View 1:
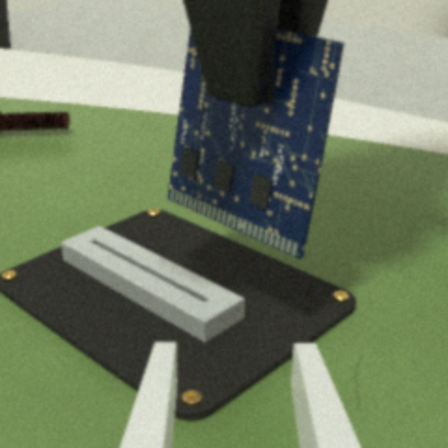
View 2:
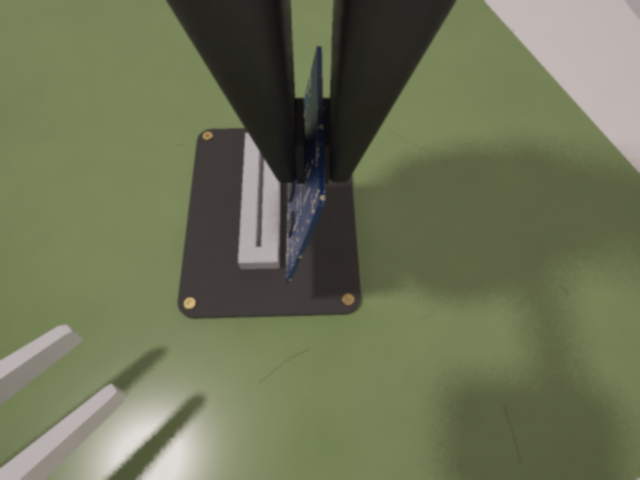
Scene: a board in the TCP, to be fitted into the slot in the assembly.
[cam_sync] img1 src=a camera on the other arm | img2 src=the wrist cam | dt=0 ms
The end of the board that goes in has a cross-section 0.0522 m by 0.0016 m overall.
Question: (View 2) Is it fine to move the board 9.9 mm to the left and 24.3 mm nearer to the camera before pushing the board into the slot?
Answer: No. That move goes the wrong way. Tilt the board's top 10.9 degrees to the left and 2.7 degrees further from the camera, pivoting on its bottom. Move the board 9.9 mm to the left and 24.3 mm further from the camera. Then push it straight in.
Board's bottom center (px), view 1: (230, 226)
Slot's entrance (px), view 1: (145, 267)
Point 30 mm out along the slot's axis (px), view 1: (140, 176)
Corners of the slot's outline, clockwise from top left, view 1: (90, 240), (95, 238), (209, 298), (204, 301)
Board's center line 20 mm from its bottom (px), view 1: (240, 159)
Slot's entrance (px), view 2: (260, 191)
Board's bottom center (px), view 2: (289, 218)
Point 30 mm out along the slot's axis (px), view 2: (251, 149)
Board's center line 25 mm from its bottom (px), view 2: (300, 182)
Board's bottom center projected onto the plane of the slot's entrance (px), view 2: (291, 237)
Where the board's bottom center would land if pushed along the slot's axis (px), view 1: (229, 276)
